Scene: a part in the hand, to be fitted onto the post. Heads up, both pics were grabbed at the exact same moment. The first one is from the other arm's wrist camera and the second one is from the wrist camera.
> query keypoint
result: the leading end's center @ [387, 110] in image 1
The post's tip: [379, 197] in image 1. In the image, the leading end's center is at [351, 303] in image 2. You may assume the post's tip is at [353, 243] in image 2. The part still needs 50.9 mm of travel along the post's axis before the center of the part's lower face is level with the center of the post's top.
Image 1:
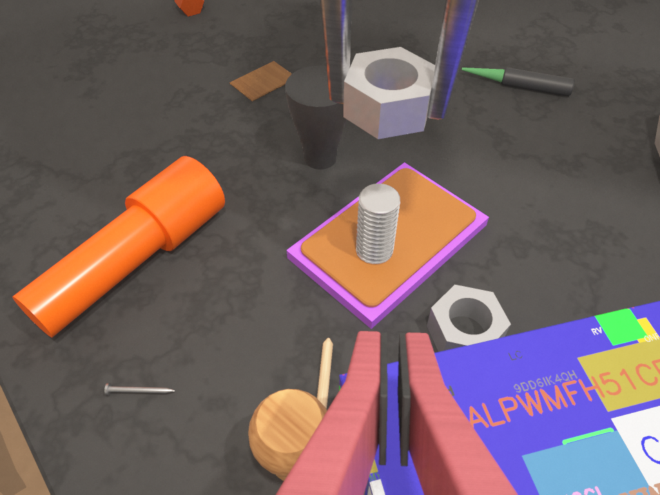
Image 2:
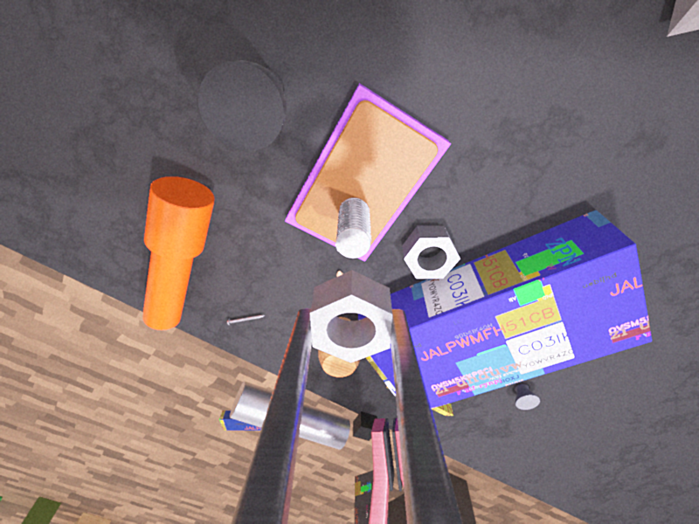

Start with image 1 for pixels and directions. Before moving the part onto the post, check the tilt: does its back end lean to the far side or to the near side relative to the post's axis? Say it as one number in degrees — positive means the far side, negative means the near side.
0
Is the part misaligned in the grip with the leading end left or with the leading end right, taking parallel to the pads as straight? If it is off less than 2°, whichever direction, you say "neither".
neither
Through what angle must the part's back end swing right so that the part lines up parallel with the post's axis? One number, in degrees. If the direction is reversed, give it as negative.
0
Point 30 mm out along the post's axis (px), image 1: [384, 149]
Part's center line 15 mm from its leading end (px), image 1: [390, 78]
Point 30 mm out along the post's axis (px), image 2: [352, 275]
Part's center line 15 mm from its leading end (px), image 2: [351, 327]
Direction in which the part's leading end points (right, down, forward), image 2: [0.02, -0.56, 0.83]
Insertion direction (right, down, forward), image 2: [0.02, -0.56, 0.83]
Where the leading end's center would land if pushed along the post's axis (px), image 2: [353, 243]
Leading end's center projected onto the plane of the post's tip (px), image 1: [379, 197]
